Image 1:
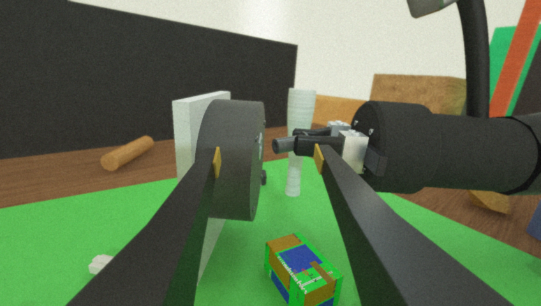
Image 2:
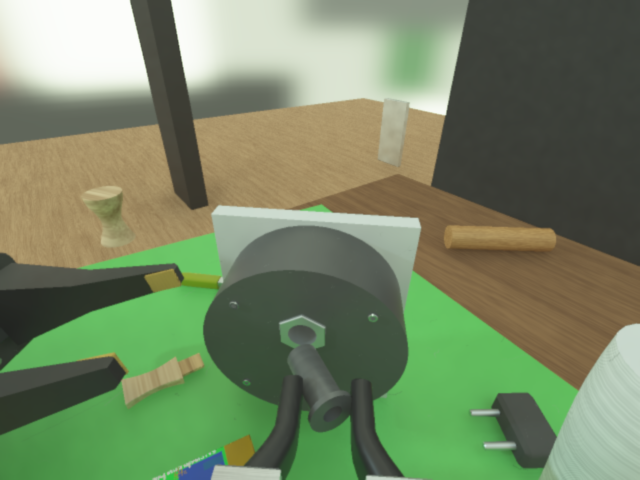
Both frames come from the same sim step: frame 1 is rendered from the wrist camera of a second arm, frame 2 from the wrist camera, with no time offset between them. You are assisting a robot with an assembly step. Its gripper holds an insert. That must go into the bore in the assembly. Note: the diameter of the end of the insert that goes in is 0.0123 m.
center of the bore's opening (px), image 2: x=302, y=335
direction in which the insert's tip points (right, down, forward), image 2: [-0.42, -0.42, 0.80]

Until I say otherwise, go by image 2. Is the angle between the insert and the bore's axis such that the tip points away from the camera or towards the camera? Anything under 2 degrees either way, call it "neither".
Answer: away
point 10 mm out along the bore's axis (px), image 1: x=273, y=147
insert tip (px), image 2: x=301, y=356
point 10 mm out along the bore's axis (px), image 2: x=298, y=354
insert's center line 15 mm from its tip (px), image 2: x=317, y=384
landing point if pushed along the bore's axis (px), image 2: x=305, y=334
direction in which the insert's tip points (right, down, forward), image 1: [-0.89, 0.16, -0.43]
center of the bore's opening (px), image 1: x=260, y=146
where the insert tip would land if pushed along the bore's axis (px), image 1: x=261, y=145

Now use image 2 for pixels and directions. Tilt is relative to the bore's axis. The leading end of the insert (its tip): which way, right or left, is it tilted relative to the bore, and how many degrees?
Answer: Left, 30°
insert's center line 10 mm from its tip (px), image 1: x=286, y=144
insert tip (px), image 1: x=275, y=146
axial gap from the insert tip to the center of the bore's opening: 11.3 mm

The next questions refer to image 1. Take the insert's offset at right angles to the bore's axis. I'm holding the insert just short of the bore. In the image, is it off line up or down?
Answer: up

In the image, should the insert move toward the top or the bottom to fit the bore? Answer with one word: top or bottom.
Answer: bottom

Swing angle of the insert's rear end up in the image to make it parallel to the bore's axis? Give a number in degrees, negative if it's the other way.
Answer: -13
